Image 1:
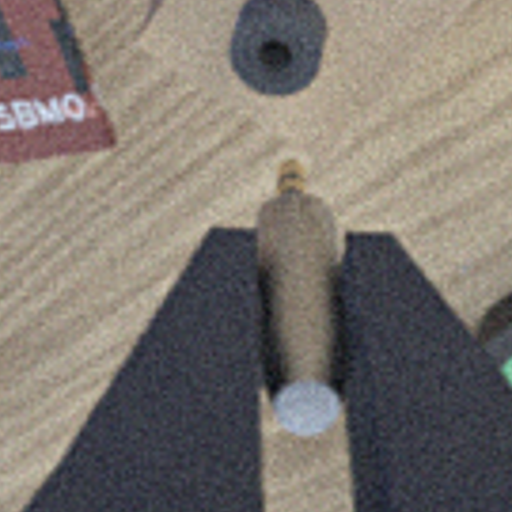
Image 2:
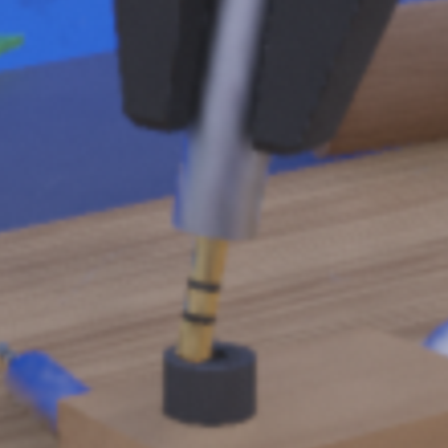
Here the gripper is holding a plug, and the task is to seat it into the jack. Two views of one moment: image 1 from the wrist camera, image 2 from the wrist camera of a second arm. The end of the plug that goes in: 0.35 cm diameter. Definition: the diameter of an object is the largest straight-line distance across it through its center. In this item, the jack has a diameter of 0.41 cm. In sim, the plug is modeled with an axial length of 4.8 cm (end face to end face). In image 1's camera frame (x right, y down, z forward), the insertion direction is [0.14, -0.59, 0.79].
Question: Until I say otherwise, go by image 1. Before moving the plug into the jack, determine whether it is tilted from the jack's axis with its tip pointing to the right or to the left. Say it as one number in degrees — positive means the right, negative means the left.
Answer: -7
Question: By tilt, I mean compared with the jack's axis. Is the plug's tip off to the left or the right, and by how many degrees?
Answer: The left, 7°
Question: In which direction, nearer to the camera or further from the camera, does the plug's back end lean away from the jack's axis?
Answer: nearer
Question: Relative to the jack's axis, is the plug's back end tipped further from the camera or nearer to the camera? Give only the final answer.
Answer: nearer
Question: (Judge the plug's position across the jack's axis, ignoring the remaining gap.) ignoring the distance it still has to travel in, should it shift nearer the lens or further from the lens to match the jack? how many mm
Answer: nearer the lens, 12 mm
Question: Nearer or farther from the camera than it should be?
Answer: farther
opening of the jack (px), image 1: (275, 55)
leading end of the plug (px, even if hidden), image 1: (290, 171)
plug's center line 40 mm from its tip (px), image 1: (303, 359)
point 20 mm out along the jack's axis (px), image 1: (252, 145)
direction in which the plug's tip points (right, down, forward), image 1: [0.01, -0.51, 0.86]
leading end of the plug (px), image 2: (191, 357)
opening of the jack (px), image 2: (209, 355)
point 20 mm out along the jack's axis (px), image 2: (209, 183)
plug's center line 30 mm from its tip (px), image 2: (239, 77)
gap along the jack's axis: 4 mm
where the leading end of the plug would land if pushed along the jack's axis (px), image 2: (191, 393)
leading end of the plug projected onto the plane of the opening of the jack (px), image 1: (294, 153)
